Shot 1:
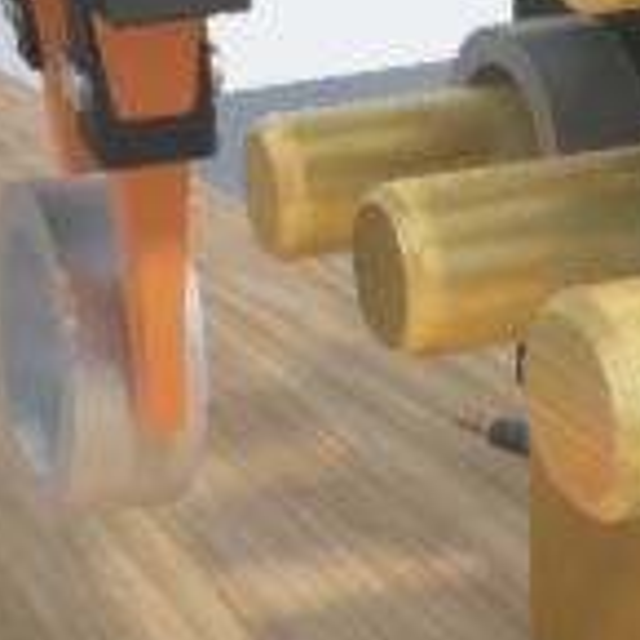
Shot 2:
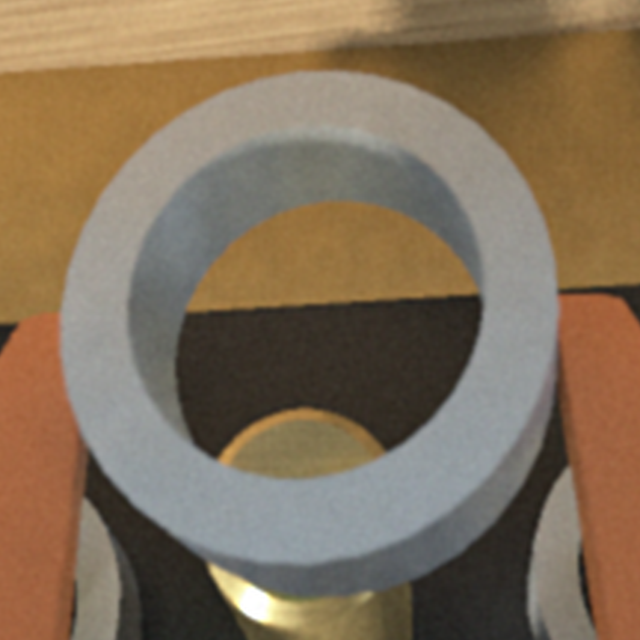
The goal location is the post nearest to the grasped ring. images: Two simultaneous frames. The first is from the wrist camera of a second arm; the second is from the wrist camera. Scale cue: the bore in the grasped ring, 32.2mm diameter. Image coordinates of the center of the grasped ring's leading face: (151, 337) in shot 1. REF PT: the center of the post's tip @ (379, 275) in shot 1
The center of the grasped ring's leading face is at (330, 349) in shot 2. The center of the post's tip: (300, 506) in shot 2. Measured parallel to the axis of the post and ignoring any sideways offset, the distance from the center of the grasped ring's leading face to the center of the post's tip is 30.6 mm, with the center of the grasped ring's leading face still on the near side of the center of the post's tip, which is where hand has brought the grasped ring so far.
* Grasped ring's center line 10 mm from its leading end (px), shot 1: (79, 345)
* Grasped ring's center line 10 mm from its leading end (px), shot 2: (315, 314)
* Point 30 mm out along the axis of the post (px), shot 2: (272, 410)
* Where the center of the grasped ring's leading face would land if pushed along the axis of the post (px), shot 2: (348, 455)
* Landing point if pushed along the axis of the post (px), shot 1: (364, 302)
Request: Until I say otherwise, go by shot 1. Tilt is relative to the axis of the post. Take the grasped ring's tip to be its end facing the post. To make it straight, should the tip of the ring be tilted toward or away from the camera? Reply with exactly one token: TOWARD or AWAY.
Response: TOWARD
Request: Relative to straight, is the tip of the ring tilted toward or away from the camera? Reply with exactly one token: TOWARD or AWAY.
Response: AWAY
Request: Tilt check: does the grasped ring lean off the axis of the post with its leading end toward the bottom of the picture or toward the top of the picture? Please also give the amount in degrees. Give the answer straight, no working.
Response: 3° down
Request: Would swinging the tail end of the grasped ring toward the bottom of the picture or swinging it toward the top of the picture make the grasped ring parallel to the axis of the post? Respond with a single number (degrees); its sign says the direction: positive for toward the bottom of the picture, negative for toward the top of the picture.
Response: 3
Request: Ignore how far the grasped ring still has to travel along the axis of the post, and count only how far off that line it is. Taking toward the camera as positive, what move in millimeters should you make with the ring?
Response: 7.4 mm
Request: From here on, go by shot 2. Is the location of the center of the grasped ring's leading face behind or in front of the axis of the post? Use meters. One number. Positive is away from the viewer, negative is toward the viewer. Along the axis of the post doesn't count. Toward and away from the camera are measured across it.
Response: 0.0043
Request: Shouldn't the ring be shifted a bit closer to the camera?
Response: Yes
